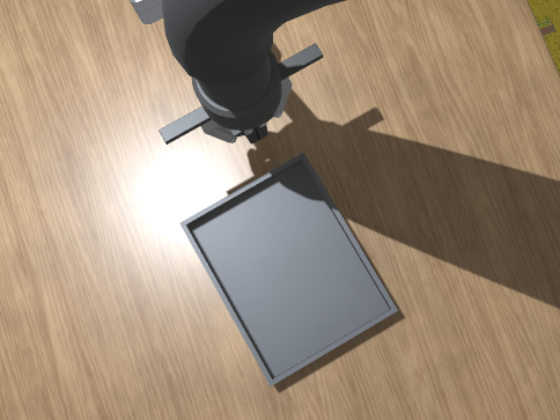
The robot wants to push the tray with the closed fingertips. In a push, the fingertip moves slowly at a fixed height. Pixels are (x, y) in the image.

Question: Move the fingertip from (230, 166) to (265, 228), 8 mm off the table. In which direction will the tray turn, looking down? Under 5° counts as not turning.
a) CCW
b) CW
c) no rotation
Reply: c
